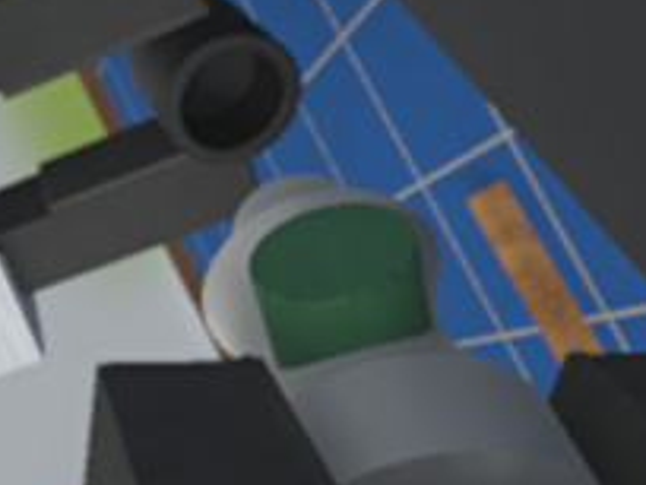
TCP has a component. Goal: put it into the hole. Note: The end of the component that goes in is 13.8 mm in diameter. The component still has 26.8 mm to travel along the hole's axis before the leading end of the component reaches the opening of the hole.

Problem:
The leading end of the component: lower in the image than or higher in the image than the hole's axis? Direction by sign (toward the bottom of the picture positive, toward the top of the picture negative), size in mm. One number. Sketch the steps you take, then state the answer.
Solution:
Tip at (291, 221), hole at (233, 101)
Gap along the axis ≈ 26.8 mm
Pushed straight in, it lands at (228, 142)
Its miss has a component of 41.4 px toward the bottom of the picture
Scale that way ≈ 6.91 px/mm
Offset = 41.4 / 6.91 = 6.0 mm
Final answer: +6.0
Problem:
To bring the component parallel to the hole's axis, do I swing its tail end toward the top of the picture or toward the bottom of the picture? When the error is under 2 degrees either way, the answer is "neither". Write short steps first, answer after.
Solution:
Tip at (291, 221)
30 mm back along its center line: (358, 381)
If it were straight, that would be at (395, 353)
The difference has a component of 31.1 px toward the bottom of the picture
At about 8.94 px/mm, that's 31.1 / 8.94 = 3.5 mm
Its tail end leans asin(3.5 / 30) = 7° that way, so its tip points toward the top of the picture
Final answer: up
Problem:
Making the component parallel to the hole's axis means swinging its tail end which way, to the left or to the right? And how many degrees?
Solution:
right, 5 degrees
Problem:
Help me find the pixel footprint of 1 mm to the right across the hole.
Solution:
7.1
